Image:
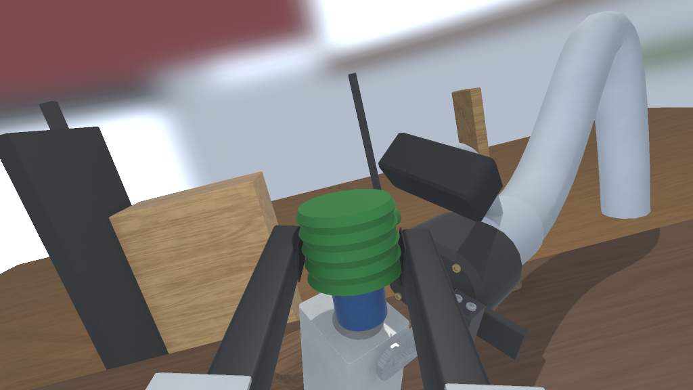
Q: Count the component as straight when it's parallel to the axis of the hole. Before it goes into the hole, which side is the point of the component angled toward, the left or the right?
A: It's angled toward the right.

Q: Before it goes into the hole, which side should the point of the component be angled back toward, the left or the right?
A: It should be angled back toward the left.

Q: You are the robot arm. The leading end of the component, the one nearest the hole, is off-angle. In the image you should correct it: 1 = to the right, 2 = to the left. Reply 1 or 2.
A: 2

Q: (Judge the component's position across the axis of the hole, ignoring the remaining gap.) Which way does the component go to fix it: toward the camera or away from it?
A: Away from the camera, 3 mm.

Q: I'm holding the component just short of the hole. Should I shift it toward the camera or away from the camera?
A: I should shift it away from the camera.

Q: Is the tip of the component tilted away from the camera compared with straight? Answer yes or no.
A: no

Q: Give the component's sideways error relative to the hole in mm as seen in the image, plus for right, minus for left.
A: +2 mm

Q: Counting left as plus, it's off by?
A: -2 mm

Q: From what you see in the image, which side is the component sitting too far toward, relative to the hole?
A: The right
